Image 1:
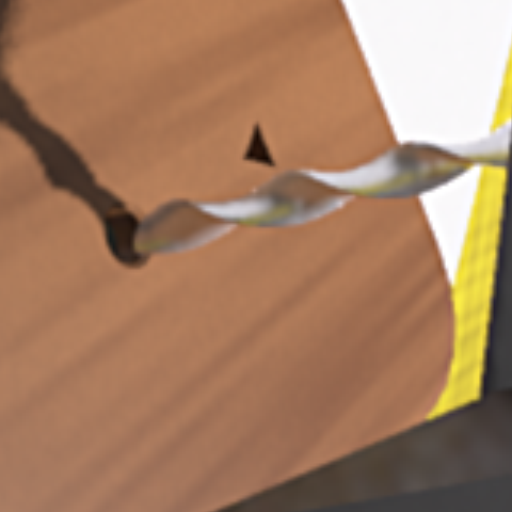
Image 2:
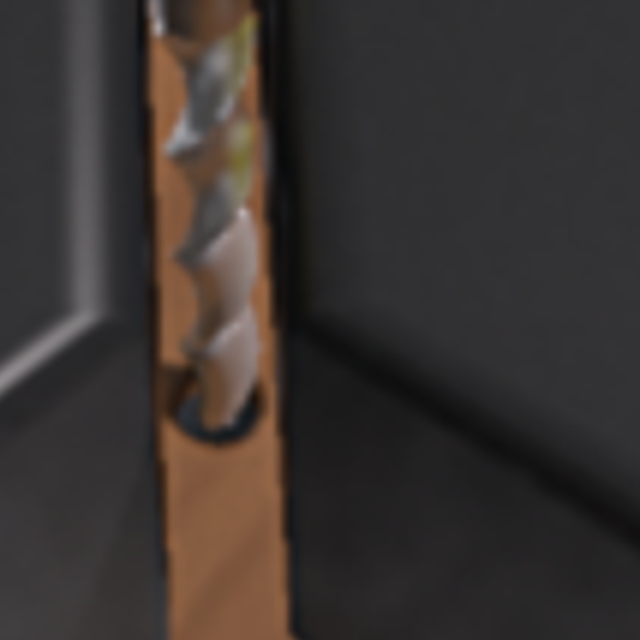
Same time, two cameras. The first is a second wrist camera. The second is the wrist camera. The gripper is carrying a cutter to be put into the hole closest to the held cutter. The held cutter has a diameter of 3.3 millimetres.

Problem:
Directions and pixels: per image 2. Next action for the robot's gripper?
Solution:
It's lined up and straight, so slide it straight in.
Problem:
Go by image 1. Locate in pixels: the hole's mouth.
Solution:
(129, 234)
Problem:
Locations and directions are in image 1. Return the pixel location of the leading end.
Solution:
(146, 232)
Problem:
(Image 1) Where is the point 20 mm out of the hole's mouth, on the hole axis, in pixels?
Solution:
(412, 166)
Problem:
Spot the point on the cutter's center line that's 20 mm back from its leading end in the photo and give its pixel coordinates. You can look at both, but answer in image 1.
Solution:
(431, 163)
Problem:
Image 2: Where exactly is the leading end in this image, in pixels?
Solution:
(219, 392)
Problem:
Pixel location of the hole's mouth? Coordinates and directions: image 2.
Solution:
(217, 403)
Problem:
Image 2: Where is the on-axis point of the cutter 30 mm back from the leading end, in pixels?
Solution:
(202, 20)
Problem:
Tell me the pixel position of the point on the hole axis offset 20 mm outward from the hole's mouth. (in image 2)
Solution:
(206, 179)
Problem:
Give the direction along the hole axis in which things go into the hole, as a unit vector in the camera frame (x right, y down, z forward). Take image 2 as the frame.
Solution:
[0.03, 0.55, 0.84]
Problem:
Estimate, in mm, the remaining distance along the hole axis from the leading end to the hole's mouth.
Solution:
1 mm
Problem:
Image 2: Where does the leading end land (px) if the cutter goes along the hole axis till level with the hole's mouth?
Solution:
(220, 404)
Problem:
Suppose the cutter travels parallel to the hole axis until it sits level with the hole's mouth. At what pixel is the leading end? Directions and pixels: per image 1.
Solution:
(130, 236)
